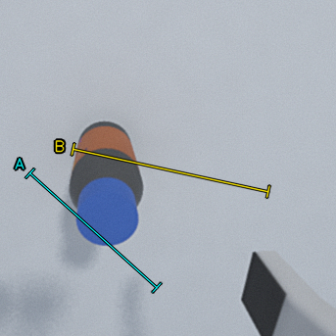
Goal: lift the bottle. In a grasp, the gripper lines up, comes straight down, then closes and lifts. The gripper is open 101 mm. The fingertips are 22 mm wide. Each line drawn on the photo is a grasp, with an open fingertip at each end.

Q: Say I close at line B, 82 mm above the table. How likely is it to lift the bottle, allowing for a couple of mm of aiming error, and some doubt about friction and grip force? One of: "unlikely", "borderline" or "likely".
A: unlikely
